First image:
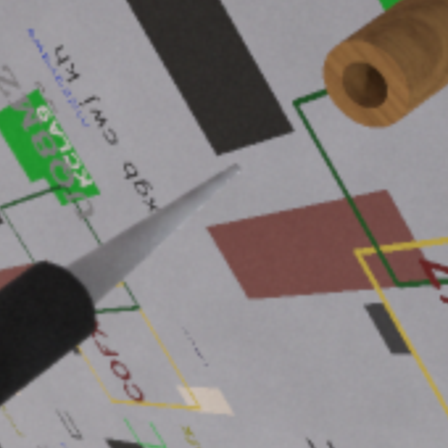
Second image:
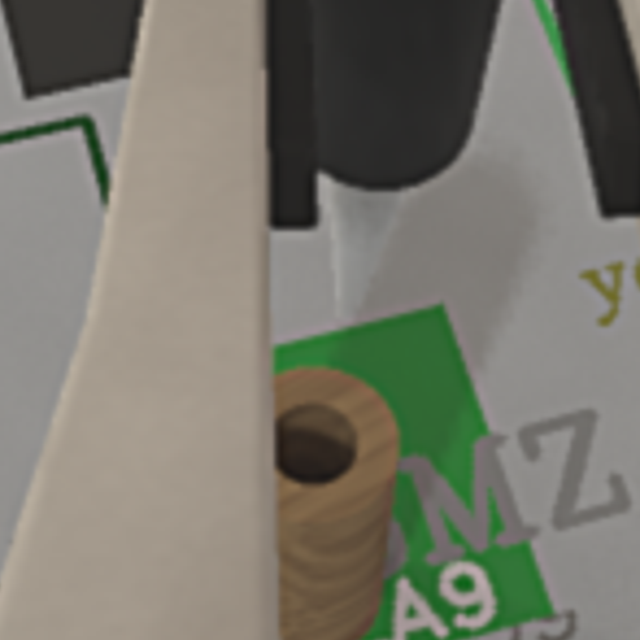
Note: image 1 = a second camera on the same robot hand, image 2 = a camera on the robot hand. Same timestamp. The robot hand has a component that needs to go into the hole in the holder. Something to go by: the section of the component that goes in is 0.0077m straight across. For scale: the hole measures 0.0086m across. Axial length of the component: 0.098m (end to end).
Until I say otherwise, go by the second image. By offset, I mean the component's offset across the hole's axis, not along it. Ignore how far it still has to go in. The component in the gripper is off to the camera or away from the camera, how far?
To the camera, 1 mm.

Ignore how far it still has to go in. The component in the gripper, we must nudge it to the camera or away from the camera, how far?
Away from the camera, 1 mm.

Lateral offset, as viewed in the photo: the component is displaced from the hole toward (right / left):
Right

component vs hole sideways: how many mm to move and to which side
2 mm, left

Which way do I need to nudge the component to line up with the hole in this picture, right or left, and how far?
Left, 2 mm

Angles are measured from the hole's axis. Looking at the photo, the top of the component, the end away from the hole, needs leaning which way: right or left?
left

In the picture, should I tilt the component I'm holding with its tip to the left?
No

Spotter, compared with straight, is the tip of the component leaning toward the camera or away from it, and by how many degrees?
Away from the camera, 5.2°
